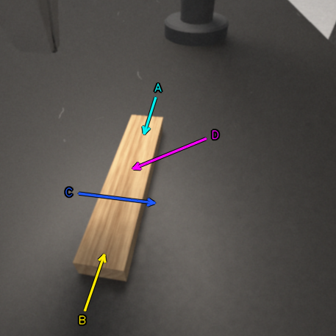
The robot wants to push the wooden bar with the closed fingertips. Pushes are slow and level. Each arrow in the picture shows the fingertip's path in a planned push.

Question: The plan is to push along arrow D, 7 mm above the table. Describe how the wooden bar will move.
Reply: It slides, and turns counterclockwise by about 15° (seen from above).
